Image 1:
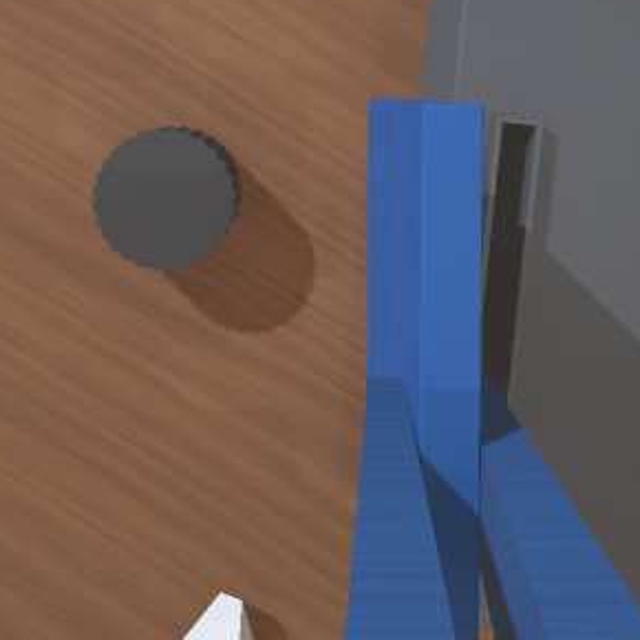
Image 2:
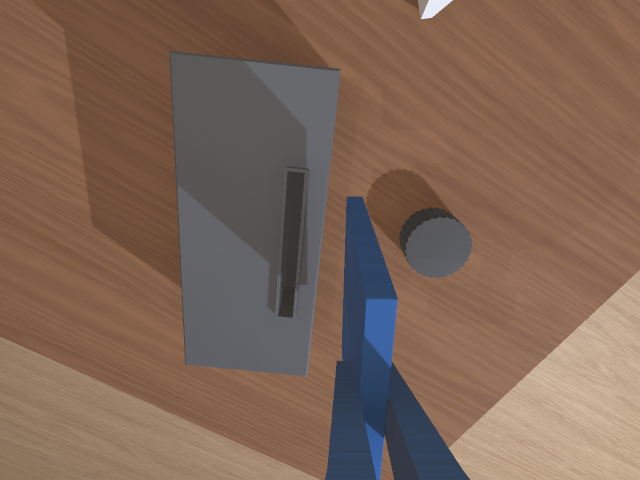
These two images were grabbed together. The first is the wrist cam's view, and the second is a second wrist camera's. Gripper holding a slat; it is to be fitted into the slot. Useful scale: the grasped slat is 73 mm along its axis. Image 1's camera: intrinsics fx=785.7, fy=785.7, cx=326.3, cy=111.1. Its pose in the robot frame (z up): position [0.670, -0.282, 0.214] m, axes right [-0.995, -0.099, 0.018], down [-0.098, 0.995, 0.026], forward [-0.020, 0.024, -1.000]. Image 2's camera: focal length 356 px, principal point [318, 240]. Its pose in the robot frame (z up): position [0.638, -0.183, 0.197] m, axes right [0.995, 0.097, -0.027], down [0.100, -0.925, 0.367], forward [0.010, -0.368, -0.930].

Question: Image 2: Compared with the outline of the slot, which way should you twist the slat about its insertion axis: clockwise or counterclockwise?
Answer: Twist it clockwise.

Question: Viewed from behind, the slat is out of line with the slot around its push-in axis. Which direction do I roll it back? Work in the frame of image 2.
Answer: Clockwise

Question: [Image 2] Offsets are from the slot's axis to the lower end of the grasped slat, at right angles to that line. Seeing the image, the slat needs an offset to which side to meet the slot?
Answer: The left

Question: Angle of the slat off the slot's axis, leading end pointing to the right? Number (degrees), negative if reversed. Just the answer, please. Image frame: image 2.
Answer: 0

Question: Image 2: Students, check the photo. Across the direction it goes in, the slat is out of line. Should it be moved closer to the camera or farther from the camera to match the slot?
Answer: Closer

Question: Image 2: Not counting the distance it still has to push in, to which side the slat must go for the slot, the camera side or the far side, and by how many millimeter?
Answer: To the camera side, 4.5 mm.

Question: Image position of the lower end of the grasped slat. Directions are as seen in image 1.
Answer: [382, 278]

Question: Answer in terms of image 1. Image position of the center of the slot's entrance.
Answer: [502, 290]

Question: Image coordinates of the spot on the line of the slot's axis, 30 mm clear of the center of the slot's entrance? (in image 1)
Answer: [545, 335]

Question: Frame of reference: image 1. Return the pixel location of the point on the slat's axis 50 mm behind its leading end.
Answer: [418, 374]

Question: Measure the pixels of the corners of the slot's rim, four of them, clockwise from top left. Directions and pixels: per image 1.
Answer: [502, 122], [536, 125], [501, 456], [467, 453]

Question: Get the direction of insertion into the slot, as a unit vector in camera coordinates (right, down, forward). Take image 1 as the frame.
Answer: [-0.02, -0.03, 1.00]

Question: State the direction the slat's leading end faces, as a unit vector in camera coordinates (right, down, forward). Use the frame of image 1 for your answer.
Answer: [-0.02, -0.03, 1.00]

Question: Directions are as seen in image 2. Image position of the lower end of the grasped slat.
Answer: [351, 278]

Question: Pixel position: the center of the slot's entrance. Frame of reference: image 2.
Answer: [290, 250]

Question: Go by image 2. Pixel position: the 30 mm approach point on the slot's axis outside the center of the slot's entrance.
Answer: [281, 283]

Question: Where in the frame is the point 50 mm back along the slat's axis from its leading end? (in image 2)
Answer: [361, 363]

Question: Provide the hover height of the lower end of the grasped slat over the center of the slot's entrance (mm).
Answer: 14.0 mm

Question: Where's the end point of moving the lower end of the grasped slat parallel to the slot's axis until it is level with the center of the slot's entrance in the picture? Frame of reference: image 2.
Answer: [349, 263]

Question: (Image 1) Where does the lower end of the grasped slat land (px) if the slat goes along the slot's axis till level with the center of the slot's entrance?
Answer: [376, 262]
